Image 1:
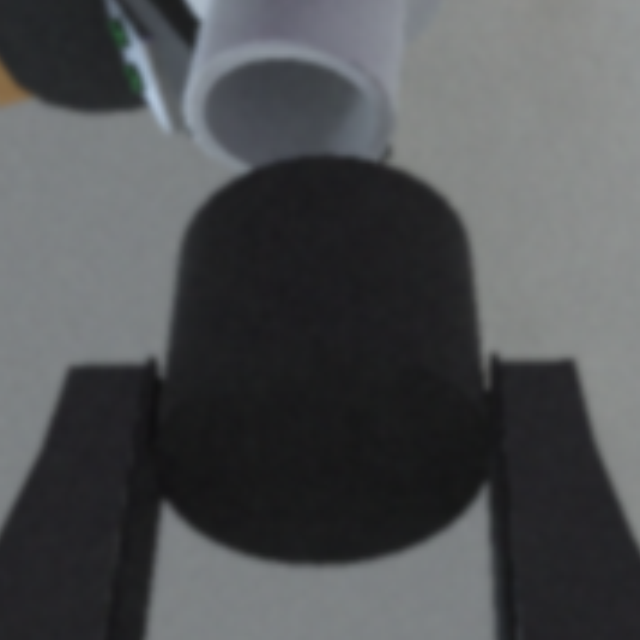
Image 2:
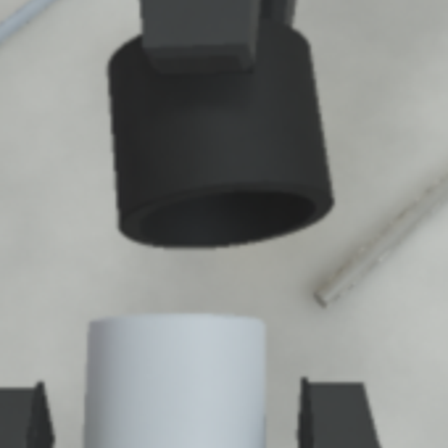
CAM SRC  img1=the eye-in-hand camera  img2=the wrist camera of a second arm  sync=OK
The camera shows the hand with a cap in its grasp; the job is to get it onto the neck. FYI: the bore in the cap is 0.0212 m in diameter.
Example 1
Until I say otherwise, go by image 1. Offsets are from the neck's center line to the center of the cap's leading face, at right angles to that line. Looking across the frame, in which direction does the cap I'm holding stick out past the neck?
To the right.
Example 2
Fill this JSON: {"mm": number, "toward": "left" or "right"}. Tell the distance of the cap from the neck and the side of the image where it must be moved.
{"mm": 5.0, "toward": "left"}
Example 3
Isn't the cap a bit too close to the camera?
No
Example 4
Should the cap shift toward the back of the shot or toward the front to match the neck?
Toward the front
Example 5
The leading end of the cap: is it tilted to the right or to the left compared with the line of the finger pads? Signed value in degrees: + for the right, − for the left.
-1.7
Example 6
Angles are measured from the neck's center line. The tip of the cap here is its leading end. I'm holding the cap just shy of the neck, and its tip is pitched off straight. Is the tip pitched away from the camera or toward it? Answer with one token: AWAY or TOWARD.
AWAY
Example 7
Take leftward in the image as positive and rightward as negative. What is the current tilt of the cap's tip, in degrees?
4.3°
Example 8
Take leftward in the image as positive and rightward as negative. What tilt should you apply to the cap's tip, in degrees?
-4.3°
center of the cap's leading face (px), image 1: x=326, y=262
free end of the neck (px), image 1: x=289, y=119
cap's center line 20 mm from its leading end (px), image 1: x=323, y=458
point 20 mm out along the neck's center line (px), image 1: x=260, y=304
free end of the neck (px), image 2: x=177, y=321
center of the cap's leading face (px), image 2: x=227, y=219
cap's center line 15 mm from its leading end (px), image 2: x=214, y=102
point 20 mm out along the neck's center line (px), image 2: x=180, y=145
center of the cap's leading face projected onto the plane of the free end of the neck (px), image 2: x=226, y=323
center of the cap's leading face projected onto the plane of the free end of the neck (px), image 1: x=338, y=157
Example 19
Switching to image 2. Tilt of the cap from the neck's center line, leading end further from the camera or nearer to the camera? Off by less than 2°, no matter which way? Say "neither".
nearer
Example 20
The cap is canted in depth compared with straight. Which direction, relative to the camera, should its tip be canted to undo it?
Away from the camera
